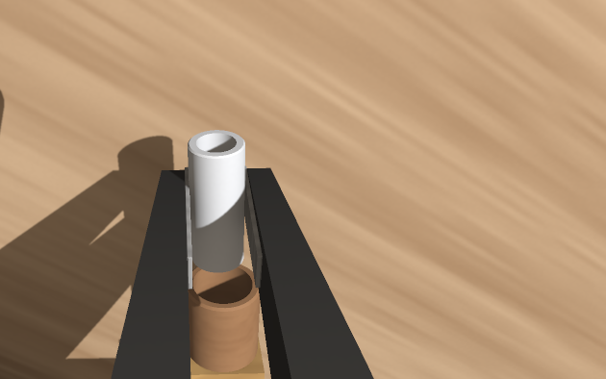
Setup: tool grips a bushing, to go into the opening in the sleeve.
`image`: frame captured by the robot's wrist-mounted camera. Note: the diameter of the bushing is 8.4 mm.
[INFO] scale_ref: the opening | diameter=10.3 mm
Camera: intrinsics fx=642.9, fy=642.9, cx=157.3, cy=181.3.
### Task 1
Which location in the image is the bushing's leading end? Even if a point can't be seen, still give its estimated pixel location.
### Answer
[217, 255]
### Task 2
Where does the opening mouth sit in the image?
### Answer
[222, 283]
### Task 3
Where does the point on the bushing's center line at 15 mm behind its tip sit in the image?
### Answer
[216, 176]
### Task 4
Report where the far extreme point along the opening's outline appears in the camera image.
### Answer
[222, 264]
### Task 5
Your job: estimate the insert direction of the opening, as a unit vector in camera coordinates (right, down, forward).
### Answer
[0.05, 0.85, 0.53]
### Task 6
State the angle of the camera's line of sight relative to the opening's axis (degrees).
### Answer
49
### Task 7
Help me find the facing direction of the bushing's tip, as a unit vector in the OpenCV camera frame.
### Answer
[0.06, 0.85, 0.53]
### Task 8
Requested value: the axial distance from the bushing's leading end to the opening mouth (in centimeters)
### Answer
0.82
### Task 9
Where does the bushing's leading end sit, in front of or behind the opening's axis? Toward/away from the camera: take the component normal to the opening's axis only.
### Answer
in front
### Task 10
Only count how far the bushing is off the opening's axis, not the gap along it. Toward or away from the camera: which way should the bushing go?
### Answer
Away from the camera
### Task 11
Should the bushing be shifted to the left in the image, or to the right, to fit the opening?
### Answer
It should be shifted to the right.
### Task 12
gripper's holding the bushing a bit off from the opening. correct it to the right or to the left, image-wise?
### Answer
to the right
